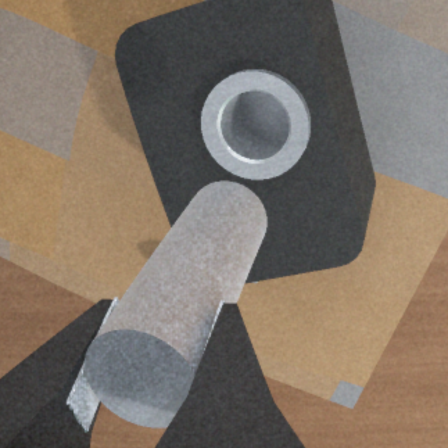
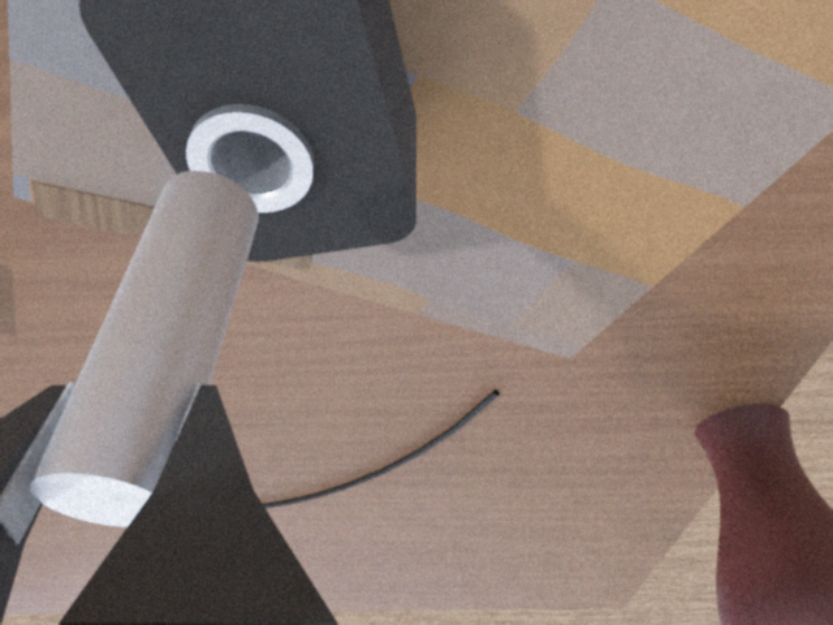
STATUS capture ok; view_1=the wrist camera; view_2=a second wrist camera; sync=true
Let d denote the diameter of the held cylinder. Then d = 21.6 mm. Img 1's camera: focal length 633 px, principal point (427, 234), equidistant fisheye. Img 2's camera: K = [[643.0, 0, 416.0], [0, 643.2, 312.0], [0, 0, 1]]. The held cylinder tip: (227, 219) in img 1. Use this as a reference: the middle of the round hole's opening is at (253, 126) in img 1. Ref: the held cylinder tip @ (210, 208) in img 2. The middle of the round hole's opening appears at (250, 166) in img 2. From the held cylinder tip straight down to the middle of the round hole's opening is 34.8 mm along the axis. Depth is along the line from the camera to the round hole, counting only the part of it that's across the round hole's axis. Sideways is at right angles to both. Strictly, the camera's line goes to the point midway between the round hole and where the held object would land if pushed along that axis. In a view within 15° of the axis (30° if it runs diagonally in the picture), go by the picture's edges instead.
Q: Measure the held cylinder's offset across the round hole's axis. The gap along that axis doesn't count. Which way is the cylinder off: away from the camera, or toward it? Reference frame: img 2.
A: toward
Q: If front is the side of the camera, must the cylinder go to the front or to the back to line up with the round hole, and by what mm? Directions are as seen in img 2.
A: To the back, 14.3 mm.
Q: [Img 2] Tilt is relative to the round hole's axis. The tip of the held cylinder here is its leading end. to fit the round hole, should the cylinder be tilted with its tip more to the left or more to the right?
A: left
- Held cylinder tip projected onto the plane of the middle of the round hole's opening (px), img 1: (259, 174)
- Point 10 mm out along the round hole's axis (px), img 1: (245, 135)
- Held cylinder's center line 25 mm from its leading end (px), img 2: (180, 291)
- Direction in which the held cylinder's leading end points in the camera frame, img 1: [-0.05, -0.42, 0.91]
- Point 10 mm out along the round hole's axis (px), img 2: (244, 189)
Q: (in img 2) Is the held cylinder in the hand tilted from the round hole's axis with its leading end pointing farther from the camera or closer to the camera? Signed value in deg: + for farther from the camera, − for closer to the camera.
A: -1
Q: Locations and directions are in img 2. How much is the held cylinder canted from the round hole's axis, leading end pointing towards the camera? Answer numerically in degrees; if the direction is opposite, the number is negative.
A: +1
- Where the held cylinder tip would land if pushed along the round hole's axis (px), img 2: (237, 118)
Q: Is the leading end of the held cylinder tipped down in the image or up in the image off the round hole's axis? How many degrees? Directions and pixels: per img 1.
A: 0°
